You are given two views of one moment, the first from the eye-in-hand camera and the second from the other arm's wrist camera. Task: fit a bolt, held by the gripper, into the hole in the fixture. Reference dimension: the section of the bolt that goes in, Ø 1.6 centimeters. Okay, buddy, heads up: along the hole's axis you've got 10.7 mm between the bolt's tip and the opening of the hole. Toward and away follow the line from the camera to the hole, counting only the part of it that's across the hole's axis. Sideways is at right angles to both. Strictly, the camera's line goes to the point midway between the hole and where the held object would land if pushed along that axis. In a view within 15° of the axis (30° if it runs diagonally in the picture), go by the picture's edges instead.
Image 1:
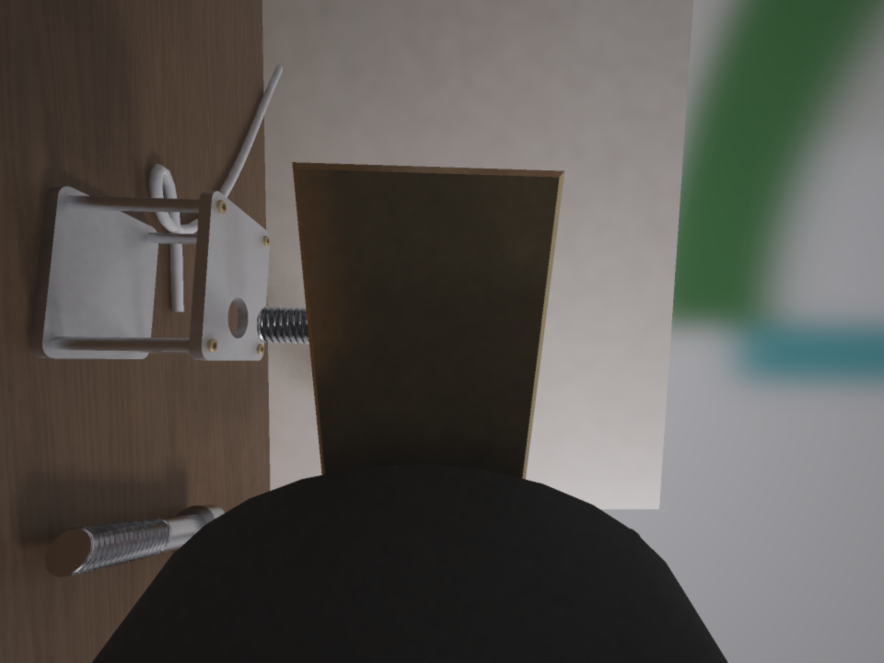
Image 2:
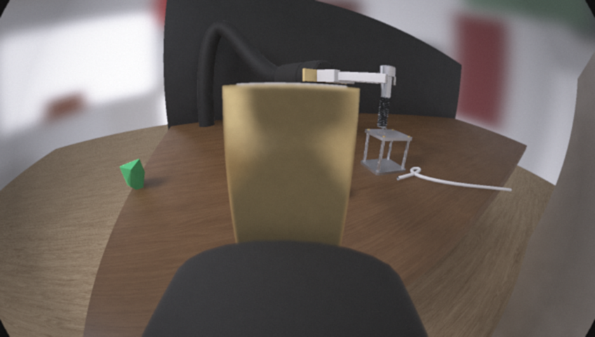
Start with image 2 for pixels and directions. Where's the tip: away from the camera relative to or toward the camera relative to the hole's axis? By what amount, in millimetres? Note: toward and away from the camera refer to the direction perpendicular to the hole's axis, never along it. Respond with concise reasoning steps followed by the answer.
Image 2: tip at (381, 126), hole at (381, 133)
Image 1: tip at (264, 324), hole at (238, 318)
Let g be the gap along the axis, d the offset away from image 2's camera, and s the offset to the right in image 2
s ≈ -1.6 mm
In image 2 it looks 10.0 mm out along the axis: 0.98 g + 0.2 d = 10.0
In image 1 it looks 2.5 mm across the axis (down is positive): -0.71 d - 0.7 s = 2.5
Solving: g = 10.6 mm, d = -1.9 mm
Final answer: toward, 1.9 mm

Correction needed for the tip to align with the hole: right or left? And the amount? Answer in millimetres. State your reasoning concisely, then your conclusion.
Tip at (381, 126), hole at (381, 133)
Gap along the axis ≈ 10.7 mm
Pushed straight in, it lands at (380, 133)
Its miss has a component of 1.0 px left
Scale that way ≈ 0.64 px/mm
Offset = 1.0 / 0.64 = 1.6 mm
Final answer: right, 1.6 mm
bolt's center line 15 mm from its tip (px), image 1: (300, 325)
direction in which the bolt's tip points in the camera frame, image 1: [-1.00, -0.02, -0.04]
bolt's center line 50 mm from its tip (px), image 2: (385, 93)
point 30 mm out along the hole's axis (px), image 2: (384, 114)
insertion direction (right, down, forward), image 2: [-0.03, 0.91, 0.40]
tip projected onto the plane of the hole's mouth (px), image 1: (238, 324)

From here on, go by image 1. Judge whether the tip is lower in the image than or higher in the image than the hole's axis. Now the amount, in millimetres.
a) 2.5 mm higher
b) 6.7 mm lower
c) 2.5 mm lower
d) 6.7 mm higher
c

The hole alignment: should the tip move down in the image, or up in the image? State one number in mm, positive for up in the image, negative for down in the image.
2.5
